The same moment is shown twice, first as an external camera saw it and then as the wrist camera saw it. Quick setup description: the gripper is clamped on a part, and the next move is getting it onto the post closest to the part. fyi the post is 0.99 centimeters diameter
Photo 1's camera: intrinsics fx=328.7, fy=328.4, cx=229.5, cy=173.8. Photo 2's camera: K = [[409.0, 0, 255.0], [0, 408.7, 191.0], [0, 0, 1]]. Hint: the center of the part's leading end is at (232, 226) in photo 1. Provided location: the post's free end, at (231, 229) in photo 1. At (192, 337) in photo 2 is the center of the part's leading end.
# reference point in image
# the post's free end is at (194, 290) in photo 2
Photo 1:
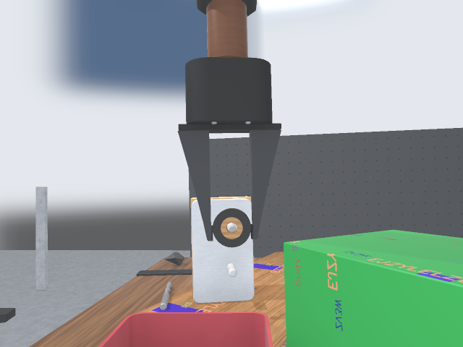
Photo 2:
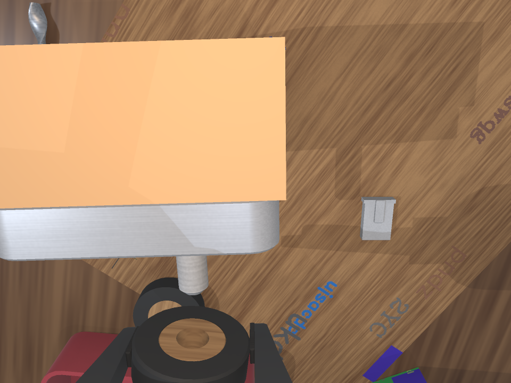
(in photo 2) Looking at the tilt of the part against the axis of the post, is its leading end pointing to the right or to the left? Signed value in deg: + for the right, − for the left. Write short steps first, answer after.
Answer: Leading end at (192, 337)
10 mm back along its center line: (190, 362)
If it were straight, that would be at (194, 362)
The difference has a component of 4.1 px to the left
At about 2.97 px/mm, that's 4.1 / 2.97 = 1.4 mm
Its tail end leans asin(1.4 / 10) = 8° that way, so its leading end points to the right
Answer: 8
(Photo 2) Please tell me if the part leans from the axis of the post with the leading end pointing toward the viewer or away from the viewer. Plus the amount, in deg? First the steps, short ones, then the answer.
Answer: Leading end at (192, 337)
10 mm back along its center line: (190, 362)
If it were straight, that would be at (194, 362)
The difference has a component of 0.7 px away from the viewer
At about 1.97 px/mm, that's 0.7 / 1.97 = 0.4 mm
Its tail end leans asin(0.4 / 10) = 2° that way, so its leading end points toward the viewer
Answer: 2 degrees toward
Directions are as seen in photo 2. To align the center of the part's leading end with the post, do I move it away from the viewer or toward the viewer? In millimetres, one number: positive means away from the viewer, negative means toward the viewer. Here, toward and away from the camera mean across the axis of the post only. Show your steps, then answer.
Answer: Leading end at (192, 337), post at (194, 290)
Gap along the axis ≈ 15.2 mm
Pushed straight on, it lands at (189, 298)
Its miss has a component of 7.0 px toward the viewer
Scale that way ≈ 1.57 px/mm
Offset = 7.0 / 1.57 = 4.5 mm
Answer: 4.5
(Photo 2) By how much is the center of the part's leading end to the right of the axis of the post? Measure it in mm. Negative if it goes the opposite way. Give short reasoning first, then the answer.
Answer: Leading end at (192, 337), post at (194, 290)
Gap along the axis ≈ 15.2 mm
Pushed straight on, it lands at (189, 298)
Its miss has a component of 5.4 px to the left
Scale that way ≈ 3.07 px/mm
Offset = 5.4 / 3.07 = 1.8 mm
Answer: -1.8
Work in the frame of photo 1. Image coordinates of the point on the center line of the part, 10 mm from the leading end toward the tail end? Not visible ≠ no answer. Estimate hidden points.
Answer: (231, 227)
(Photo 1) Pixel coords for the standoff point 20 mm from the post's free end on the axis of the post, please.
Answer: (233, 231)
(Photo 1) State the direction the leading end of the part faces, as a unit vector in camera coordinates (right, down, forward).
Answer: [0.05, 0.03, 1.00]
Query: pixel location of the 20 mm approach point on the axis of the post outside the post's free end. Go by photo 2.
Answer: (198, 341)
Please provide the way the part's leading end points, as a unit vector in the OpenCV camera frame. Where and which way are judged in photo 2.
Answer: [0.11, -0.95, -0.30]
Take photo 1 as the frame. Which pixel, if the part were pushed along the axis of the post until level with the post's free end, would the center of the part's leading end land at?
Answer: (230, 225)
